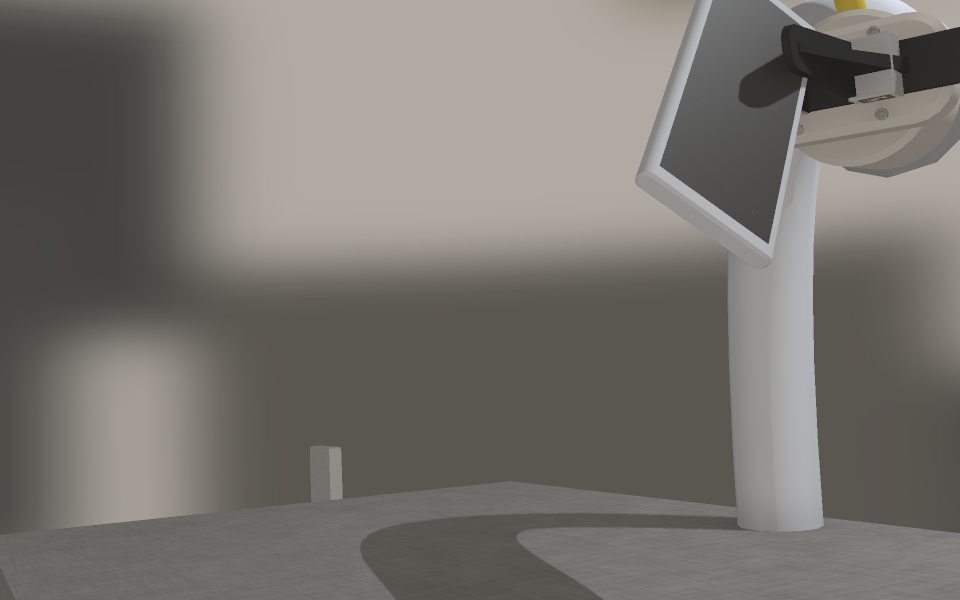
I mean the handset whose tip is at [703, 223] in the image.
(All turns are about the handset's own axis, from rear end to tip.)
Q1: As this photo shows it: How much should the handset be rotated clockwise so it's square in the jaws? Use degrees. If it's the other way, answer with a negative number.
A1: +29
